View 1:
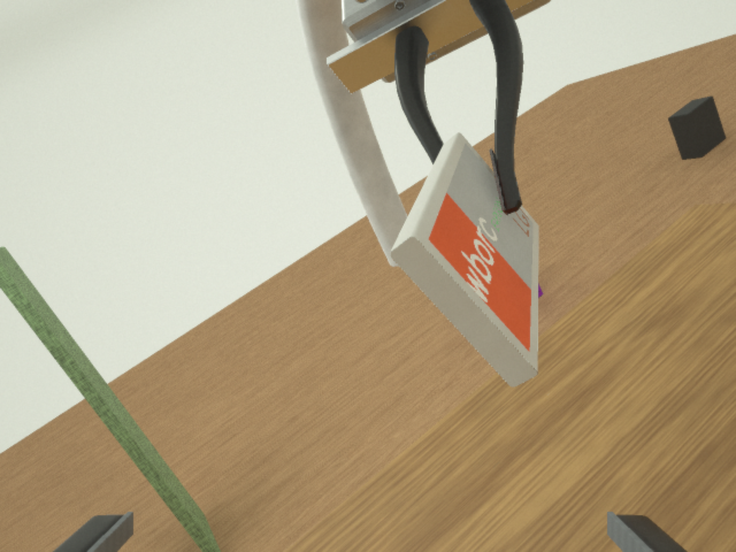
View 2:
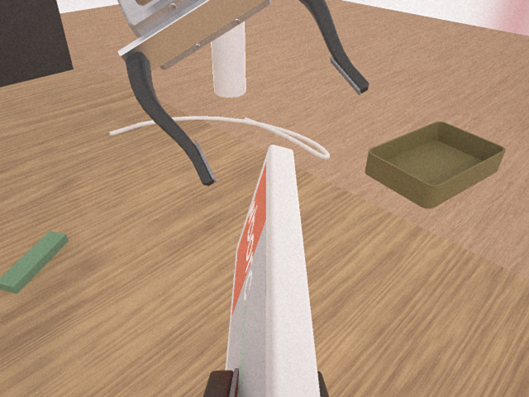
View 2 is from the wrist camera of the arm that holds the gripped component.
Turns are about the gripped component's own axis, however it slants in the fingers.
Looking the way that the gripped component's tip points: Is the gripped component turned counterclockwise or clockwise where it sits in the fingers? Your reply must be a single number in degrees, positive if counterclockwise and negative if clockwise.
-16

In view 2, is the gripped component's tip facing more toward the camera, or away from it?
away

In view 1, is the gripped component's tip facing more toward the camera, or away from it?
toward

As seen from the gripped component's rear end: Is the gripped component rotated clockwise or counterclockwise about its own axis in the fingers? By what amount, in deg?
16 degrees clockwise

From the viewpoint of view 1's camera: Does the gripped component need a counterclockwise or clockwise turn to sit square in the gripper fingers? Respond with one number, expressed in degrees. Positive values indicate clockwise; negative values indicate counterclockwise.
16
